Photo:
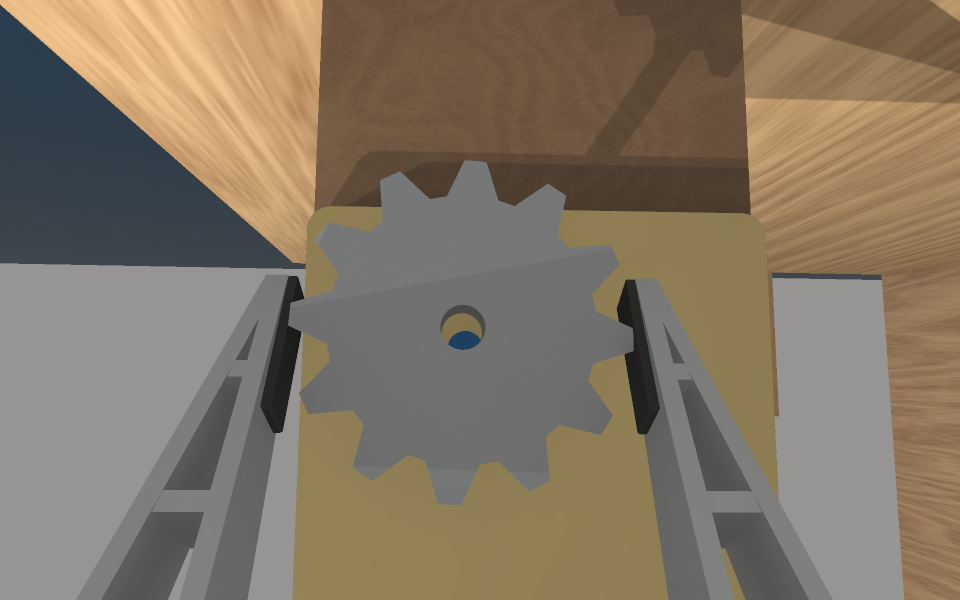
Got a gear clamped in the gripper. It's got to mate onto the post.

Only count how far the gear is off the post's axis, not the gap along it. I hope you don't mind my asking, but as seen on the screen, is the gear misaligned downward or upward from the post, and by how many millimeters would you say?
Upward, 2 mm
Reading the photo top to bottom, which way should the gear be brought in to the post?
Toward the bottom
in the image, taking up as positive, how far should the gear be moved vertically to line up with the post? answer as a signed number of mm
-2 mm
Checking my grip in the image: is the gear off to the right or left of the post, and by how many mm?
Left, 1 mm
